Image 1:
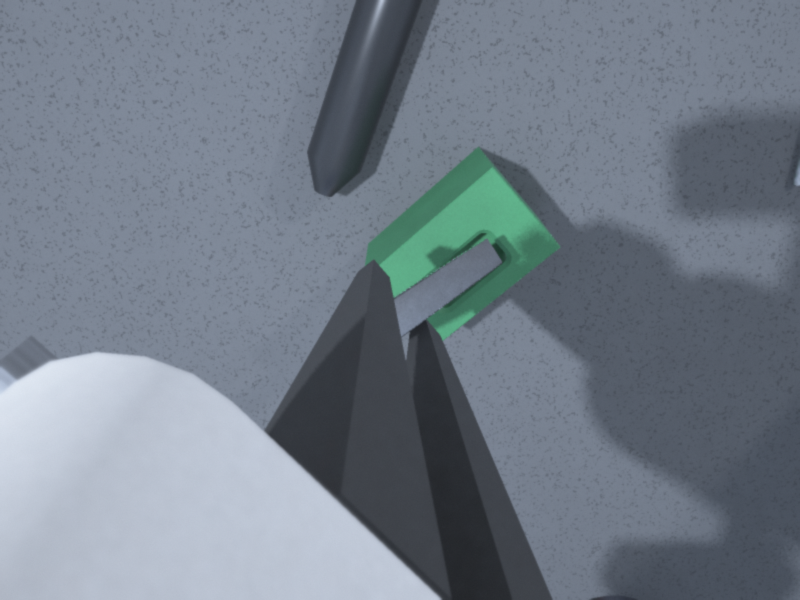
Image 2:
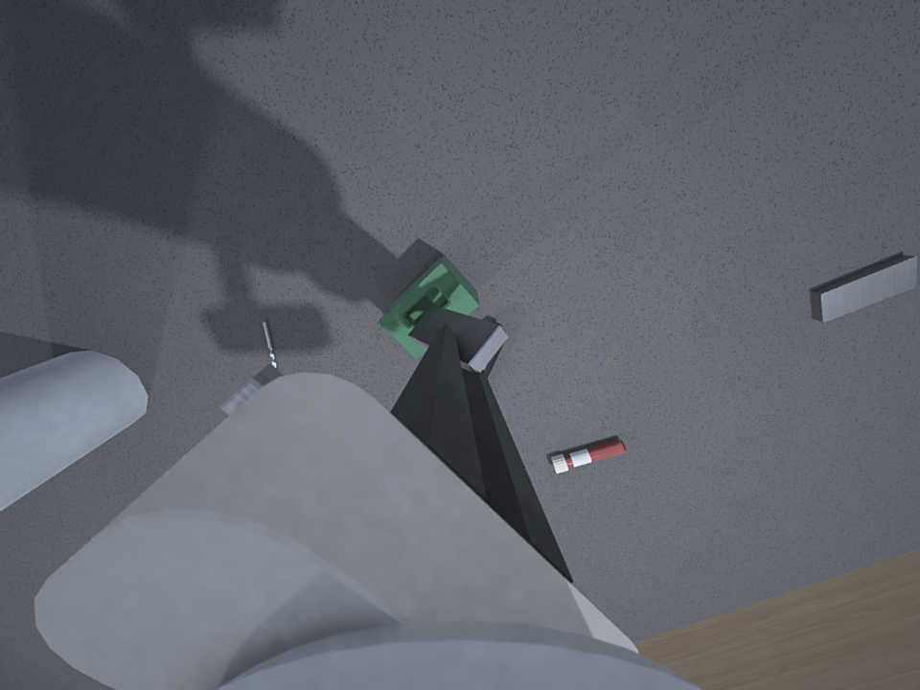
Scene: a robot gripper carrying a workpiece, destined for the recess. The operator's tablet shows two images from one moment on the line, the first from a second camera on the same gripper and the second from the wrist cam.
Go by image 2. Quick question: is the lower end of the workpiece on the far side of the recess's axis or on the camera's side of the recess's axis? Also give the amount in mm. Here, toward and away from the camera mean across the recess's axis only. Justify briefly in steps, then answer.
Image 2: tip at (425, 324), recess at (425, 309)
Image 1: tip at (467, 266), recess at (464, 272)
Let g be the gap along the axis, d the offset away from image 2's camera, and s the offset to the right in image 2
s ≈ 2.3 mm
In image 2 it looks 9.0 mm out along the axis: 0.3 g + 0.96 d - 0.02 s = 9.0
In image 1 it looks -1.6 mm out along the axis: 0.35 g - 0.76 d - 0.54 s = -1.6
Solving: g = 11.6 mm, d = 5.8 mm
Answer: far side, 5.8 mm

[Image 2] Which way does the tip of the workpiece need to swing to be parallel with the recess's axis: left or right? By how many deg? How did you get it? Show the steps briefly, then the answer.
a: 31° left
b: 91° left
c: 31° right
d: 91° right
Tip at (425, 324)
50 mm back along its center line: (473, 343)
If it were straight, that would be at (414, 357)
The difference has a component of 52.1 px right
At about 2.02 px/mm, that's 52.1 / 2.02 = 25.8 mm
Its back end leans asin(25.8 / 50) = 31° that way, so its tip points left
Answer: c

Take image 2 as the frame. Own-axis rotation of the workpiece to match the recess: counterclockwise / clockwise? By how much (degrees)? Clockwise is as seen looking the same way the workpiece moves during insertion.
counterclockwise, 3°

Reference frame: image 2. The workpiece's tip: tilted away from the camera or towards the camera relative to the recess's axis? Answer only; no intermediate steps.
away

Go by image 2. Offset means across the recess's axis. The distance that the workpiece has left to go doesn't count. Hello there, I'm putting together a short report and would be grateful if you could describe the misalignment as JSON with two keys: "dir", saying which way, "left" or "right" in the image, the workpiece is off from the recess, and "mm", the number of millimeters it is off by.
{"dir": "right", "mm": 2.3}

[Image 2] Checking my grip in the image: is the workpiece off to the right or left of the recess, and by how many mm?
Right, 2.3 mm
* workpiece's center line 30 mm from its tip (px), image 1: (416, 302)
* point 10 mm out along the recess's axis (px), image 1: (467, 283)
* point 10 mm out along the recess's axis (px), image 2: (424, 313)
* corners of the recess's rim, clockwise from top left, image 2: (402, 316), (435, 286), (449, 302), (417, 330)
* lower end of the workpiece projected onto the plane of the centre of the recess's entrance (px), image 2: (426, 318)
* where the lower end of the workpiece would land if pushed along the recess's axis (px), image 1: (464, 255)
